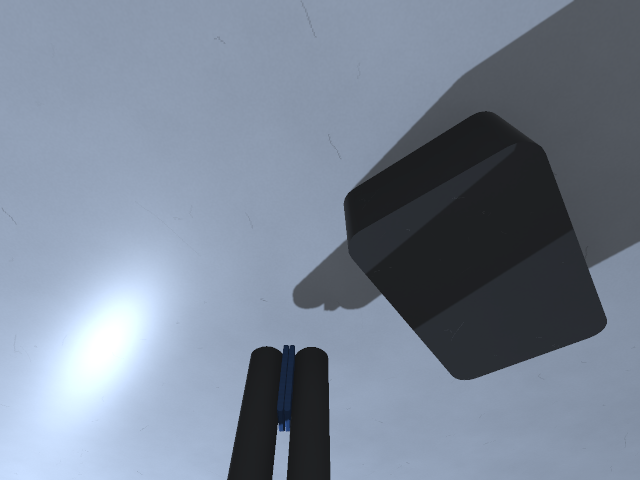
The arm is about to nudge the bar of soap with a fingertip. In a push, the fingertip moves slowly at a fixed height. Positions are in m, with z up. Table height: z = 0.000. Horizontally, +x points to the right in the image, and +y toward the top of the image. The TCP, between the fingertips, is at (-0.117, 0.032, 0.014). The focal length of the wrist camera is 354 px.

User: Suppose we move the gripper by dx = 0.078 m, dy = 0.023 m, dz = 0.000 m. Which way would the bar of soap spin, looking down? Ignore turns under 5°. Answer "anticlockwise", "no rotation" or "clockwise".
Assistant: anticlockwise

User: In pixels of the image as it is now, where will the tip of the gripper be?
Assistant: (505, 317)

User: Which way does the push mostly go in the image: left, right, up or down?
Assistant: right

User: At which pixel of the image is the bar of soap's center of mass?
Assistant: (473, 265)

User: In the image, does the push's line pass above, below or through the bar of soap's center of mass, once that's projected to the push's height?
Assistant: Below it
